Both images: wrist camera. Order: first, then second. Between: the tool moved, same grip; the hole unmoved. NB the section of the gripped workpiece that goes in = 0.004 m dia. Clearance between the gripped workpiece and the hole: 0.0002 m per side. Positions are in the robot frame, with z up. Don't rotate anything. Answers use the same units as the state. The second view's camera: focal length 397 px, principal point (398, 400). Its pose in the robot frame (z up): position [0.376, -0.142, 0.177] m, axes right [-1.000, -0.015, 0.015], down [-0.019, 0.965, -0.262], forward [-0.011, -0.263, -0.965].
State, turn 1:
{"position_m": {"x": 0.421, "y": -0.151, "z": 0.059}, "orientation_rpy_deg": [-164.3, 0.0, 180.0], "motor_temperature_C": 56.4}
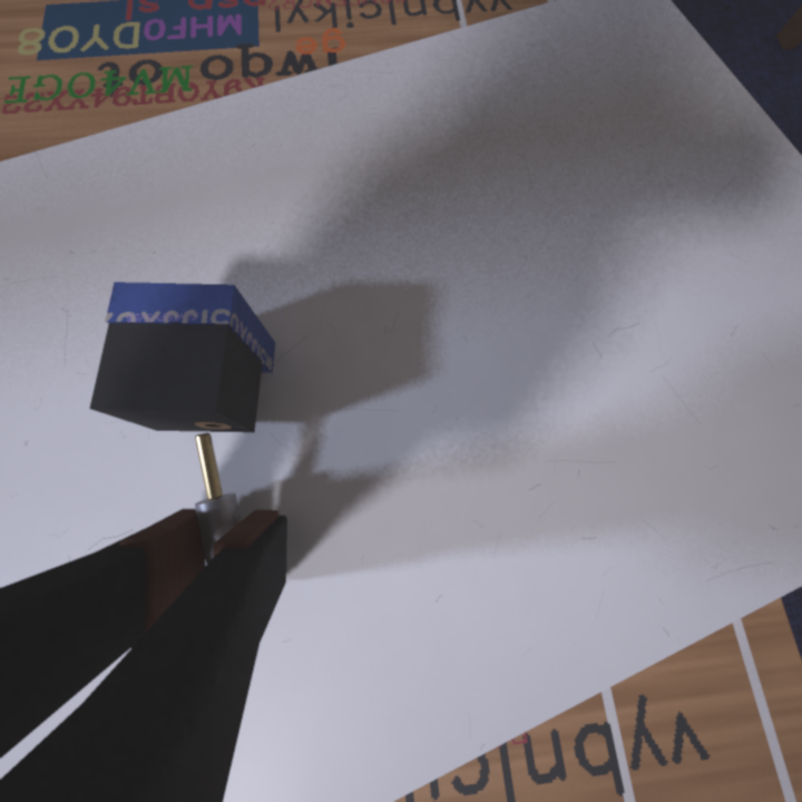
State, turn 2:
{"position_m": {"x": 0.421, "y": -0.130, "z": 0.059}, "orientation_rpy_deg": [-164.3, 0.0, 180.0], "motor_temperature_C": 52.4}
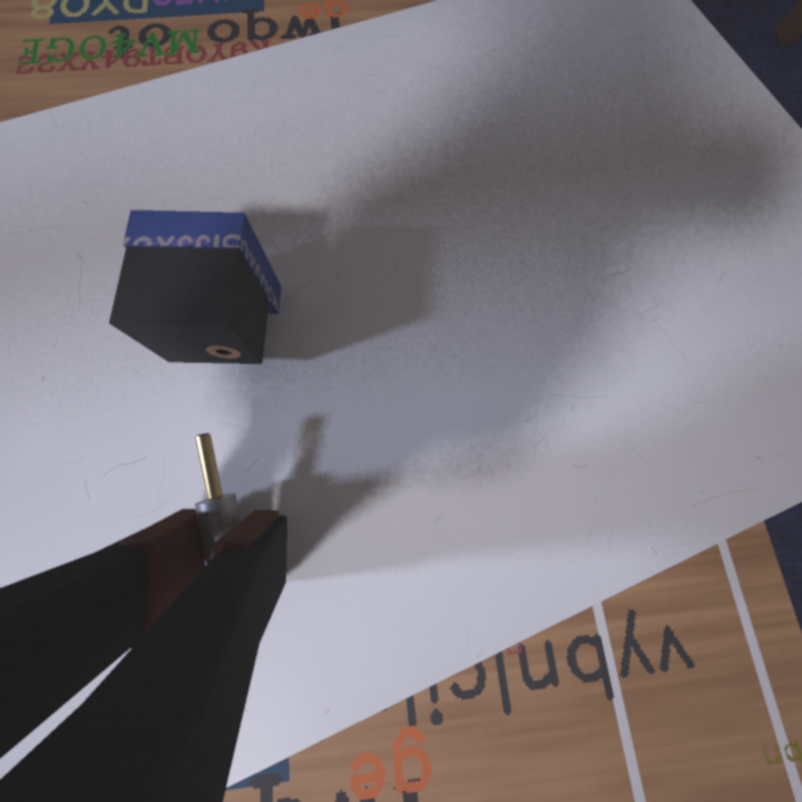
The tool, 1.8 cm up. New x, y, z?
{"x": 0.421, "y": -0.130, "z": 0.077}
